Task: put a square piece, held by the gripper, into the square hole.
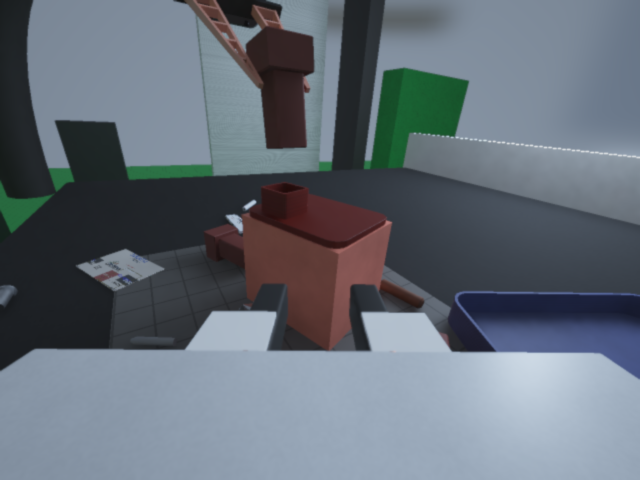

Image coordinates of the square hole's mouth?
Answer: (284, 187)
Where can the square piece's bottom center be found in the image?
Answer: (286, 148)
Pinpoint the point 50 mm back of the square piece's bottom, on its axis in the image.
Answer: (281, 78)
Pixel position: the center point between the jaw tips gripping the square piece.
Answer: (285, 88)
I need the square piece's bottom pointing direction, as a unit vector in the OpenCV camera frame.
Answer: [0.04, 0.94, 0.34]
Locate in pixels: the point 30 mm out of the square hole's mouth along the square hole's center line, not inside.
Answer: (285, 151)
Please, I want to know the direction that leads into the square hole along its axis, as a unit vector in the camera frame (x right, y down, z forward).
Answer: [-0.06, 0.91, 0.42]
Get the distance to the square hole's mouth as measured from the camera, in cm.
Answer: 23.6 cm
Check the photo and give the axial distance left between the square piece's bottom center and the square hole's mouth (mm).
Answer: 32.1 mm
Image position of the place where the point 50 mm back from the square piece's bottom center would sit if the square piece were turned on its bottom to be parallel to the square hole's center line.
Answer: (287, 77)
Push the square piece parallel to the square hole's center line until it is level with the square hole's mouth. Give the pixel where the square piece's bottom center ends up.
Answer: (286, 187)
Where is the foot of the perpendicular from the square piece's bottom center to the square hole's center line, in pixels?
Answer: (285, 148)
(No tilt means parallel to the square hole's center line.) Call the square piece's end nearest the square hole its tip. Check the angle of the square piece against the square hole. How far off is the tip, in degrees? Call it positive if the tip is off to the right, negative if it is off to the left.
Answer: +4.9°
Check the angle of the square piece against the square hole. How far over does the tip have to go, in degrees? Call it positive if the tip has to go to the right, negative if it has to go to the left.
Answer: -4.9°
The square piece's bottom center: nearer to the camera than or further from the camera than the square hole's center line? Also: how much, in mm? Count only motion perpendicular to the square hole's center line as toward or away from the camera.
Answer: Hard to tell from this view: somewhere between 1.0 mm nearer and 14.0 mm further. A closer look or another angle would help.
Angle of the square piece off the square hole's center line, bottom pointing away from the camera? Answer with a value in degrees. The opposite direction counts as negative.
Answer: -5.9
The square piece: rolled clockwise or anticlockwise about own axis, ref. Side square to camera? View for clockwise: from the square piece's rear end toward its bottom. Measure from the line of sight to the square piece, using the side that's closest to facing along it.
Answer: anticlockwise
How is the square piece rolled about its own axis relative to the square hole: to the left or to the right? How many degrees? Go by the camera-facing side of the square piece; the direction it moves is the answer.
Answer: left, 16.6 degrees
